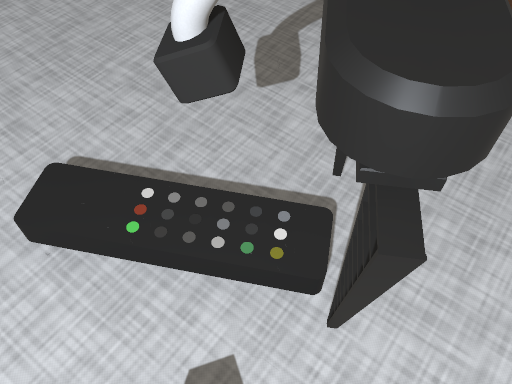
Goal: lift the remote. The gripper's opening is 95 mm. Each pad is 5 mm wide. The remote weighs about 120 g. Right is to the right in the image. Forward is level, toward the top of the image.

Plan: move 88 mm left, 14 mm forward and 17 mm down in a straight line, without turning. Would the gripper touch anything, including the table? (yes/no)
yes
